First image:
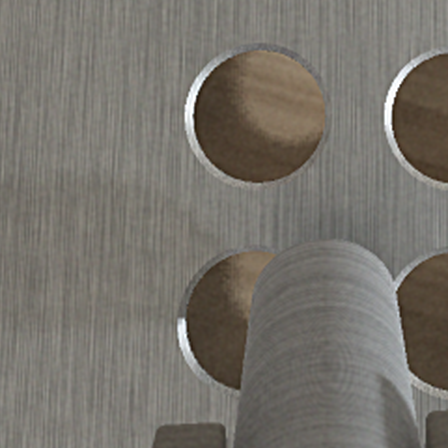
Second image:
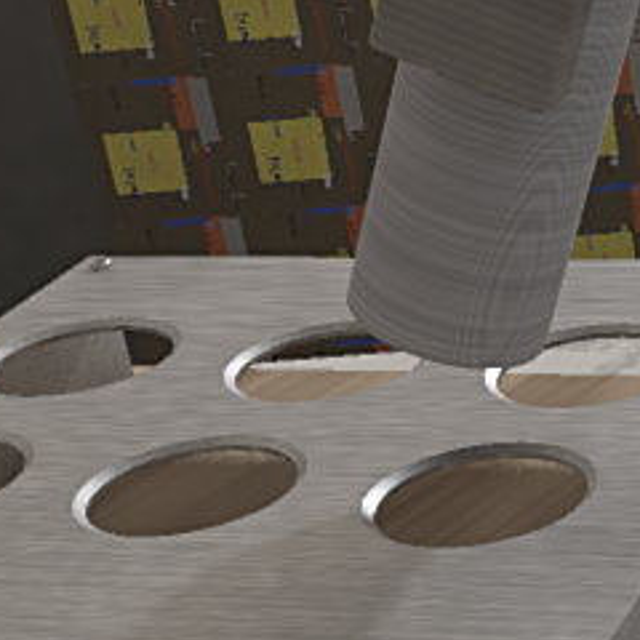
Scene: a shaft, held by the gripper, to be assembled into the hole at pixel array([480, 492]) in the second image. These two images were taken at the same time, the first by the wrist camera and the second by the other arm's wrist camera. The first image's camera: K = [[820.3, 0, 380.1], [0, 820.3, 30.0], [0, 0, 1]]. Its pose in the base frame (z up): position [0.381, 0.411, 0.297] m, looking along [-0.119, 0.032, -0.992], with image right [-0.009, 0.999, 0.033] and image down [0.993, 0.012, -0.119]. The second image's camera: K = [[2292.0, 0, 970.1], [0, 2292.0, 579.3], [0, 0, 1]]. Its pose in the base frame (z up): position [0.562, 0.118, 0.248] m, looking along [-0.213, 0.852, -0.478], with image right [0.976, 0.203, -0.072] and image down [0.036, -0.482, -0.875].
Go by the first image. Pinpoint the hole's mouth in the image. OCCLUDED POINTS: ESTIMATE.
(253, 321)
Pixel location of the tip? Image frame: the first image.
(324, 302)
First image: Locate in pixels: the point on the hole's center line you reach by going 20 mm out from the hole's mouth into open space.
(241, 345)
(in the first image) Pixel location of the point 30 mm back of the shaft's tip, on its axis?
(326, 410)
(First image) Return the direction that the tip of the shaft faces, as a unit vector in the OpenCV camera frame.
[-0.08, -0.28, 0.96]
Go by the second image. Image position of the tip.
(447, 317)
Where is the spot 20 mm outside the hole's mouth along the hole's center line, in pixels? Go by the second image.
(455, 363)
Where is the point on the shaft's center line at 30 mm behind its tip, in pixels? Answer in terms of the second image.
(494, 130)
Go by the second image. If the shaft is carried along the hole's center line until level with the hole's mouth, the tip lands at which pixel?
(471, 441)
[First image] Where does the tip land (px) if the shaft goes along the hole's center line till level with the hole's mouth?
(327, 284)
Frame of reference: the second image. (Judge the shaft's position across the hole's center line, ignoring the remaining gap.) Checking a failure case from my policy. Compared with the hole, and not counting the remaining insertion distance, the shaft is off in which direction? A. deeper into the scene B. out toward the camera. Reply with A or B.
A
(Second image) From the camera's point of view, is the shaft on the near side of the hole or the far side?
The far side.
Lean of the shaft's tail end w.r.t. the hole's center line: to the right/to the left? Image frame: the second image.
Right
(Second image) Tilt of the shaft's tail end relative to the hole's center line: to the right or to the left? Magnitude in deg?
Right, 22°
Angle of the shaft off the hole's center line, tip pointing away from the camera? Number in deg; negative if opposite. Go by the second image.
8
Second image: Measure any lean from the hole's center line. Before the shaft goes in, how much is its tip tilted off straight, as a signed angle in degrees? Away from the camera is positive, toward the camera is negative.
+8°
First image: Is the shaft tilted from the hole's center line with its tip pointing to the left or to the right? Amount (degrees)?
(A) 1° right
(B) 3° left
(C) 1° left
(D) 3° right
B
